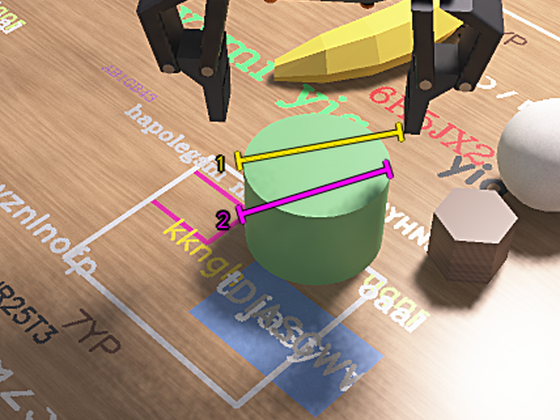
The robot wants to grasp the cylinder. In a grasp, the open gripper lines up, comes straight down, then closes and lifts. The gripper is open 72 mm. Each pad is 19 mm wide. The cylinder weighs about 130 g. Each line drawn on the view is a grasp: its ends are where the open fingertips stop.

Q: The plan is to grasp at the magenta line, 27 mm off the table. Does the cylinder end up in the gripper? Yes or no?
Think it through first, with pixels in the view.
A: Open fingertips: (240, 214) and (388, 169)
Way in: clear.
The fingers overlap it by 18 mm from their tips.
Width at the pads: 63 mm
Once gripped, the pads press on it head-on.
Weight: about 130 g
Center of mass: (315, 198), 0 mm horizontally from the middle of where it's gripped
The pads can hold that.
Answer: Yes
